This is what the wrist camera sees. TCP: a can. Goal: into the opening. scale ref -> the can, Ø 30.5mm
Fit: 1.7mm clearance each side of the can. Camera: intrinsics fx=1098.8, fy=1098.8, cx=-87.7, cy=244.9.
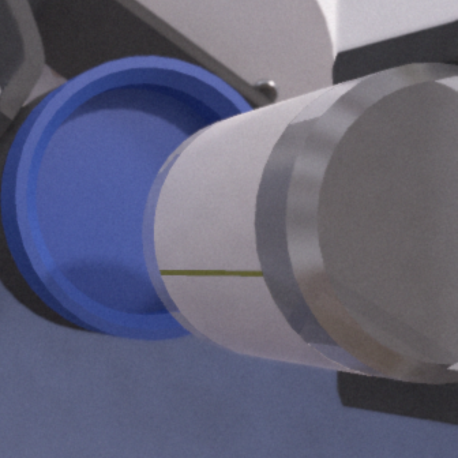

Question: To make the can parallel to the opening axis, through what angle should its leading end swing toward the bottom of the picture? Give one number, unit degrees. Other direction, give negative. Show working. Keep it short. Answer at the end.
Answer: Leading end at (248, 235)
30 mm back along its center line: (382, 226)
If it were straight, that would be at (391, 226)
The difference has a component of 1.4 px toward the top of the picture
At about 9.74 px/mm, that's 1.4 / 9.74 = 0.1 mm
Its tail end leans asin(0.1 / 30) = 0° that way
Answer: 0
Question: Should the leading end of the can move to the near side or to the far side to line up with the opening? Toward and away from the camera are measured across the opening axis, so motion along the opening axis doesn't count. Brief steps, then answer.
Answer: Leading end at (248, 235), opening at (152, 198)
Gap along the axis ≈ 17.1 mm
Pushed straight in, it lands at (190, 239)
Its miss has a component of 33.4 px to the far side
Scale that way ≈ 6.48 px/mm
Offset = 33.4 / 6.48 = 5.2 mm
Answer: near side
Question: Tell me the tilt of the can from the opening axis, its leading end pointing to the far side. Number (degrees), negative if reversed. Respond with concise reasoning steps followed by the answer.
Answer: If it were straight, the can would be seen about 28° from end-on
It's seen about 26° from end-on
Its tail end leans 28 - 26 = 2° to the near side, so its leading end points to the far side
Answer: +2
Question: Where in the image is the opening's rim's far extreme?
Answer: (260, 187)
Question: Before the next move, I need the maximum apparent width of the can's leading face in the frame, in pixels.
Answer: 204 px
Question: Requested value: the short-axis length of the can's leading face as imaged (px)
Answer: 190 px
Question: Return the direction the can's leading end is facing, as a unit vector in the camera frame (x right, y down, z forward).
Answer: [-0.16, 0.02, 0.99]
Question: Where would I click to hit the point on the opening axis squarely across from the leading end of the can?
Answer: (206, 189)
